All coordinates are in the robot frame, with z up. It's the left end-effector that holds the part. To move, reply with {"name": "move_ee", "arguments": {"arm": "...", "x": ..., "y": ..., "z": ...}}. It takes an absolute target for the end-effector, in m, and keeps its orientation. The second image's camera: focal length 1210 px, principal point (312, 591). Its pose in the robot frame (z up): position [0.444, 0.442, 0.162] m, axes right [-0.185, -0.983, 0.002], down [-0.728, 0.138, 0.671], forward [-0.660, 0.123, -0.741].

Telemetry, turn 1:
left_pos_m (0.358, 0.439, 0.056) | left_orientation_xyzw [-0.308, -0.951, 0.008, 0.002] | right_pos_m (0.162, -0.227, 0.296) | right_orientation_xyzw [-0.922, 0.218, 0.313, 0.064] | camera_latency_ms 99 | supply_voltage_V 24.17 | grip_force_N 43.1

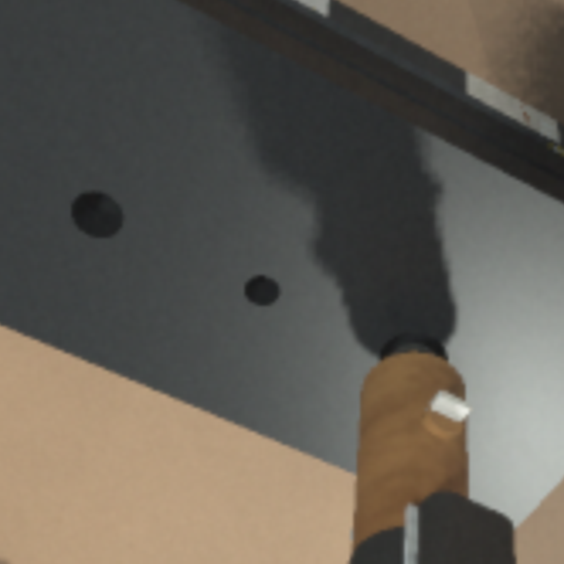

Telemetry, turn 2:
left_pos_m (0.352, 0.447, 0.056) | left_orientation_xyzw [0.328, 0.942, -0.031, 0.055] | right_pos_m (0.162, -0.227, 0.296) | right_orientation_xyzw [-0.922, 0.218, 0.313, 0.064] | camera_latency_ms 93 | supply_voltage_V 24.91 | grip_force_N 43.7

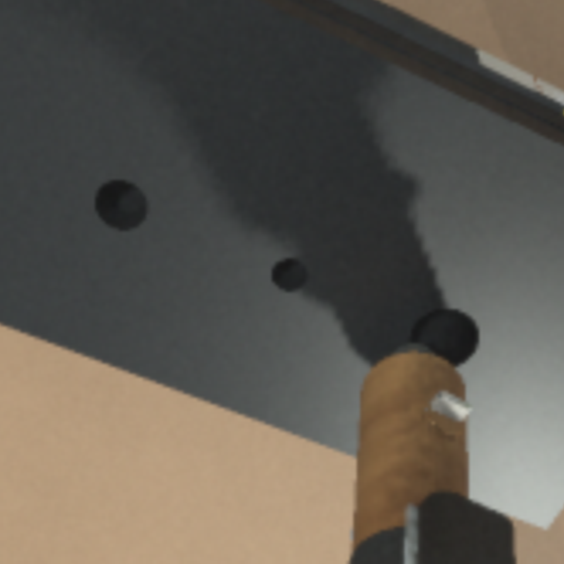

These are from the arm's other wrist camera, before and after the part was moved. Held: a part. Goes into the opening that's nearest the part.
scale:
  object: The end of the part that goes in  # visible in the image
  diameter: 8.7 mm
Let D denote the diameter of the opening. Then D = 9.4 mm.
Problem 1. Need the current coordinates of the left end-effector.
(0.352, 0.447, 0.056)
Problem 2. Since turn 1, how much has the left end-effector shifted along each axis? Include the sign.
(-0.006, 0.008, 0.000)
